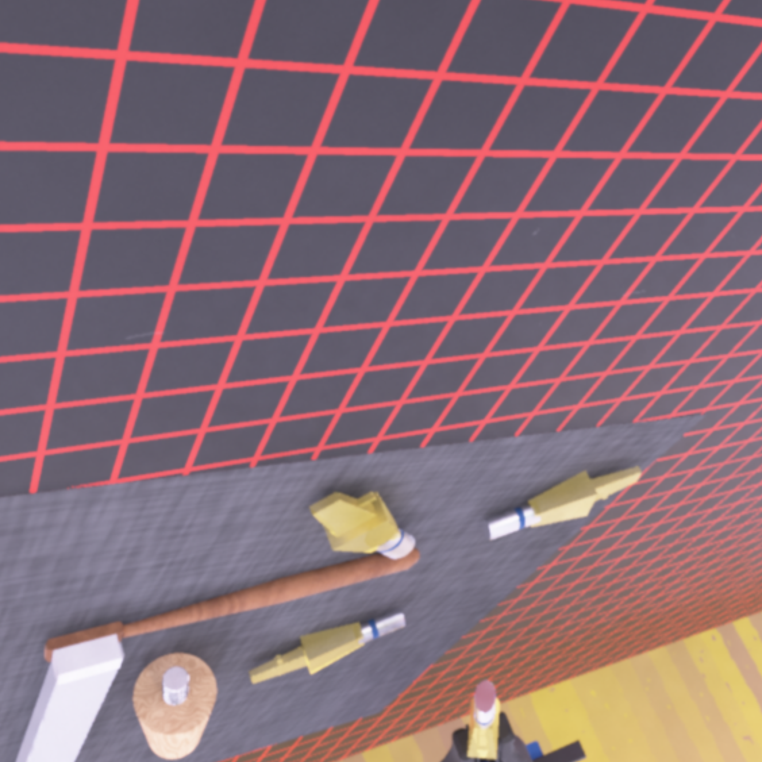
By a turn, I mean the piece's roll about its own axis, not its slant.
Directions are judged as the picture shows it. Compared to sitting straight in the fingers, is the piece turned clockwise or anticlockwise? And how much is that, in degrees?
27 deg clockwise
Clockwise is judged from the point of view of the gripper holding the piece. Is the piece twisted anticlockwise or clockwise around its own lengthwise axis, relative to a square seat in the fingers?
Anticlockwise
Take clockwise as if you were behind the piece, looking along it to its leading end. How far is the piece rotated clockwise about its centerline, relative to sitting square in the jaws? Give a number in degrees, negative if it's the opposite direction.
-27
